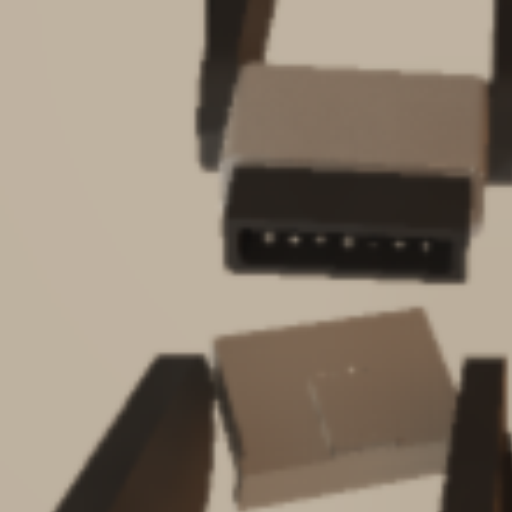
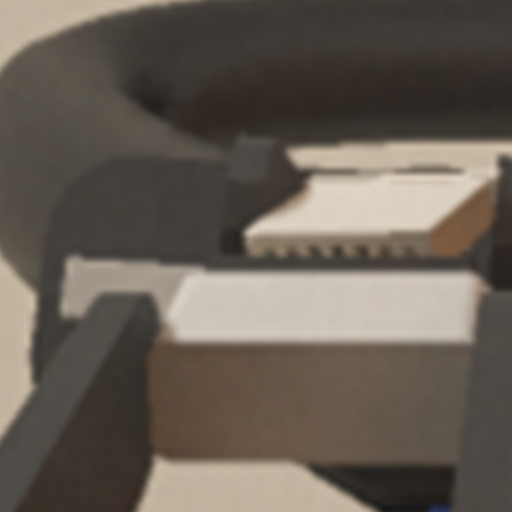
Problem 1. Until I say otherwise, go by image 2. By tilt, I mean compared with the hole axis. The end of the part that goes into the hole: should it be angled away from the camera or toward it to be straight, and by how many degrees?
Toward the camera, 7°
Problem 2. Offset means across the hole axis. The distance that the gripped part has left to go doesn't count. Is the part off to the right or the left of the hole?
It's off to the left.
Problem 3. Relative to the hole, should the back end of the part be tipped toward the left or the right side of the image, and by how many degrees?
Toward the left side, 20 degrees
